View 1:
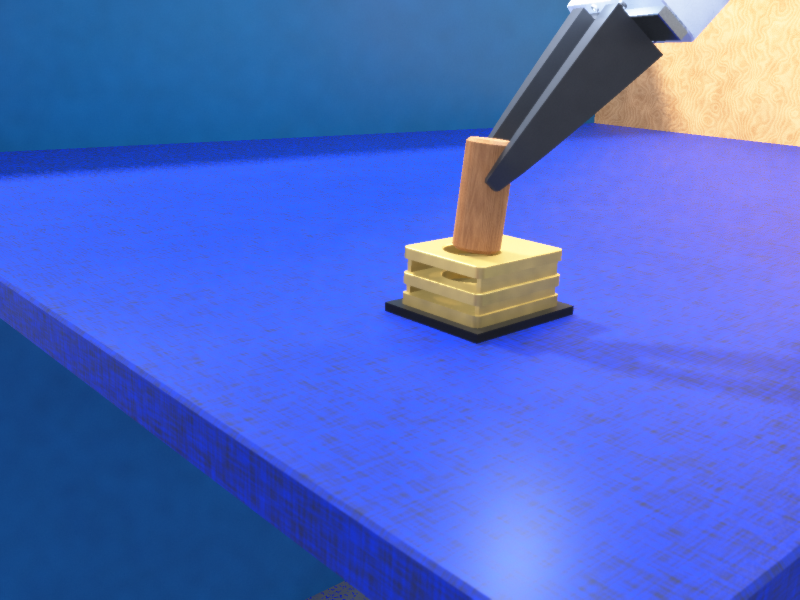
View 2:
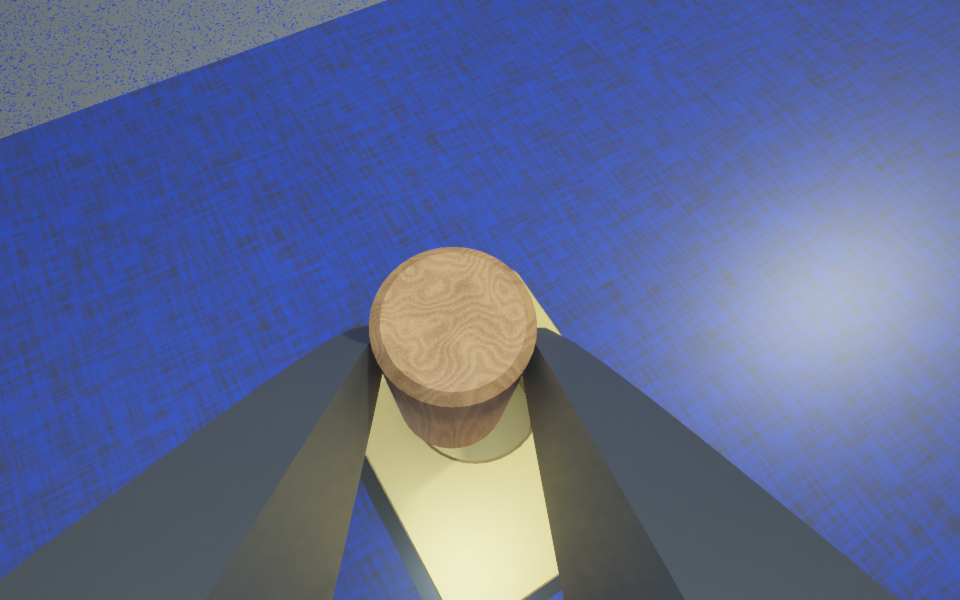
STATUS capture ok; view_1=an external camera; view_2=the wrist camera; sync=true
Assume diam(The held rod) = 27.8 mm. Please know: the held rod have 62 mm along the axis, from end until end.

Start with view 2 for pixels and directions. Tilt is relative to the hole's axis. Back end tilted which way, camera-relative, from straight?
Toward the camera.
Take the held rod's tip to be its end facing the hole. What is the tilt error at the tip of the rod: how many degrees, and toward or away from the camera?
5° away from the camera
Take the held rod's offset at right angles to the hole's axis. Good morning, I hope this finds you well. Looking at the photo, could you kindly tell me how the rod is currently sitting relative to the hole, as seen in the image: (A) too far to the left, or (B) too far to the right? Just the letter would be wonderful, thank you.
A
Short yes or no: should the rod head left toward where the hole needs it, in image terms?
No
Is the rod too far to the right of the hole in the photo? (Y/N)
N
